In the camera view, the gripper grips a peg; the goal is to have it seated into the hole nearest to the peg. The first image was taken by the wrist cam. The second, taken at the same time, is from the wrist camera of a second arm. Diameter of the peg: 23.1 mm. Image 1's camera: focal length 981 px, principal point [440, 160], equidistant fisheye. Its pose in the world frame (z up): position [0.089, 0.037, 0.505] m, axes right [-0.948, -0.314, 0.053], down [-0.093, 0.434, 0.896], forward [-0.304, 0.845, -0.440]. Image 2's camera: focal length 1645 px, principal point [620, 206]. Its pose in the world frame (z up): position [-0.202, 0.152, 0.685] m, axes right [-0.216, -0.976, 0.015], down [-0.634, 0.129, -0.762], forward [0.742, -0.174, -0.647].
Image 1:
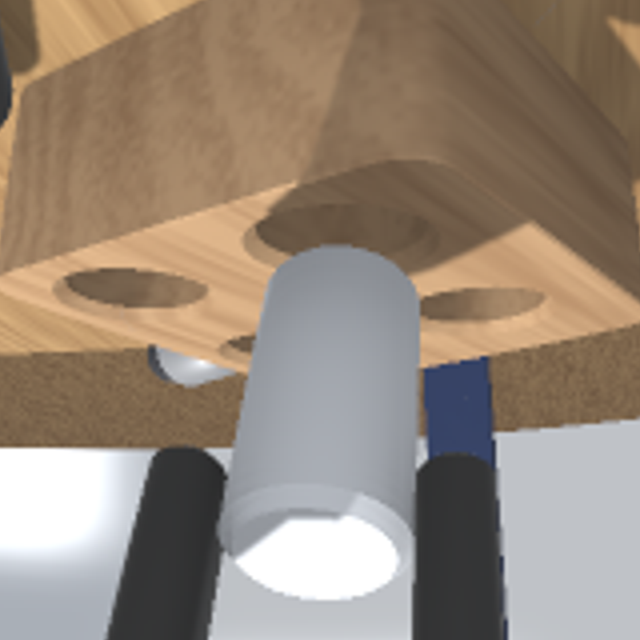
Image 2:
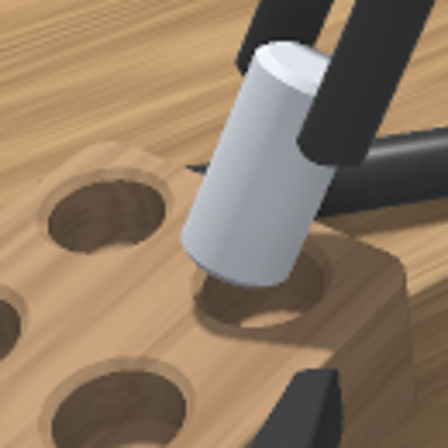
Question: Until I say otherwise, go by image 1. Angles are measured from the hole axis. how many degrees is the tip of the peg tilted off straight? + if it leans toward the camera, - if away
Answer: -31°
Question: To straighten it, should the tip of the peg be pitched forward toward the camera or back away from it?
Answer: The tip should be pitched forward toward the camera.
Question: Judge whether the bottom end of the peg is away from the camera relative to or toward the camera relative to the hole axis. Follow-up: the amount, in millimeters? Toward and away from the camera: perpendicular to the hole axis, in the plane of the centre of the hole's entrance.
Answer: away, 5 mm
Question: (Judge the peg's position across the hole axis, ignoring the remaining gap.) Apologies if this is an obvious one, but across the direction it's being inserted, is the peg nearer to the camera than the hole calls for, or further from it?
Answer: further
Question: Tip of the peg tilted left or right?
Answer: Right
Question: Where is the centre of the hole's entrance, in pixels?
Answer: [341, 244]
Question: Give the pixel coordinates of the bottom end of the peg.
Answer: [342, 298]
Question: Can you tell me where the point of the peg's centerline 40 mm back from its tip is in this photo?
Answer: [318, 517]
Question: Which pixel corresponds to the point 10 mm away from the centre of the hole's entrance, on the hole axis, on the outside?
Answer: [342, 309]
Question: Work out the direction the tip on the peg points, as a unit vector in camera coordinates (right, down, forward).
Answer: [0.00, -0.55, 0.84]
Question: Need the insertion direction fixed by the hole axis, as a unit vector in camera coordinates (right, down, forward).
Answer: [-0.05, -0.90, 0.44]
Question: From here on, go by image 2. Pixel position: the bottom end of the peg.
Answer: [232, 261]
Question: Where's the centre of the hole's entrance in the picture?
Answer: [262, 277]
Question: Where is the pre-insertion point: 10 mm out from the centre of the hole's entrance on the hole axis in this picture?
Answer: [255, 241]
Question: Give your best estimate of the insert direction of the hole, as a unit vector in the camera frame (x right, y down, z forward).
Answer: [-0.01, 0.76, 0.65]
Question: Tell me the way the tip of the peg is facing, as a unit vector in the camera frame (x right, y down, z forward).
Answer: [-0.43, 0.84, 0.32]
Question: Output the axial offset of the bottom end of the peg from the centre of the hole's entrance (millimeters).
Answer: 7 mm
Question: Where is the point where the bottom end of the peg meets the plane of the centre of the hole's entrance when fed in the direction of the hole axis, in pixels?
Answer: [237, 285]
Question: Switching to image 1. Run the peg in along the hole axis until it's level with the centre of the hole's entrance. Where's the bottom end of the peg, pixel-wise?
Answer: [342, 256]
